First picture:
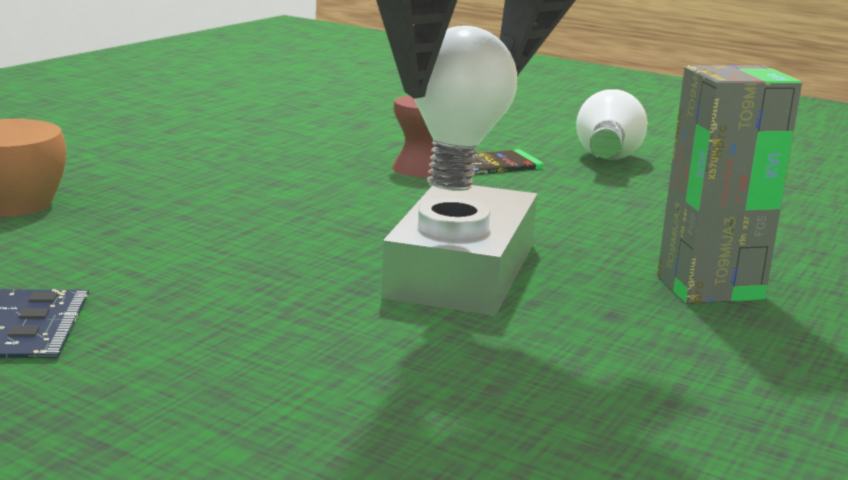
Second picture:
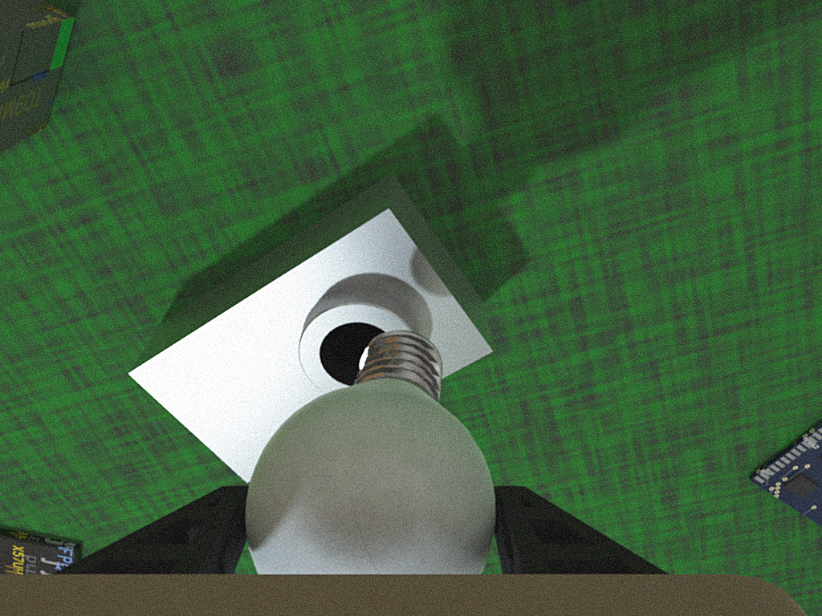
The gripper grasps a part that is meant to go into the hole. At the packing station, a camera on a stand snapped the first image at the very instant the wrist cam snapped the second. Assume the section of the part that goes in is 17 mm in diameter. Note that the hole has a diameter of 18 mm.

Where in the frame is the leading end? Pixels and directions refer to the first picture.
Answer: [449, 185]
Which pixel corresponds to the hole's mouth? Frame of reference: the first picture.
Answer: [454, 209]
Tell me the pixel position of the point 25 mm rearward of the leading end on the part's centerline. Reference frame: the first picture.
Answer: [458, 118]
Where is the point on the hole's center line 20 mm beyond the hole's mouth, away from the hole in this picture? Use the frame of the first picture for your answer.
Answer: [457, 159]
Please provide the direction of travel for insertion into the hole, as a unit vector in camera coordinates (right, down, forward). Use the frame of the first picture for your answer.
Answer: [-0.05, 0.93, 0.35]
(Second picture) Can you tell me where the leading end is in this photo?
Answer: [403, 362]
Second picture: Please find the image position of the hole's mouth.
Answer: [358, 355]
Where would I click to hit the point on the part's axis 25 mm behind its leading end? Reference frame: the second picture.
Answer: [385, 445]
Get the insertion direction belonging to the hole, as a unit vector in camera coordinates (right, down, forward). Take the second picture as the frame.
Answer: [0.00, -0.50, 0.87]
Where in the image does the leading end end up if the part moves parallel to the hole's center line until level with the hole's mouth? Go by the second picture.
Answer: [403, 327]
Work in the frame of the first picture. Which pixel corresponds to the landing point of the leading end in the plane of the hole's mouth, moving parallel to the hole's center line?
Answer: [447, 220]
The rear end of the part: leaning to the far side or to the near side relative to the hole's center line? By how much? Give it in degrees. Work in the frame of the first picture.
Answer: far side, 5°
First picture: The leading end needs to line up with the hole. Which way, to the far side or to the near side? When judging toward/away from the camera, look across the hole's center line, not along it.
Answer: far side
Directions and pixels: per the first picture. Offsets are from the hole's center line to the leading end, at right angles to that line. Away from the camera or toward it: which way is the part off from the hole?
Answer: toward
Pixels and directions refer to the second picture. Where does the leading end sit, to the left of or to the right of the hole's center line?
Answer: right
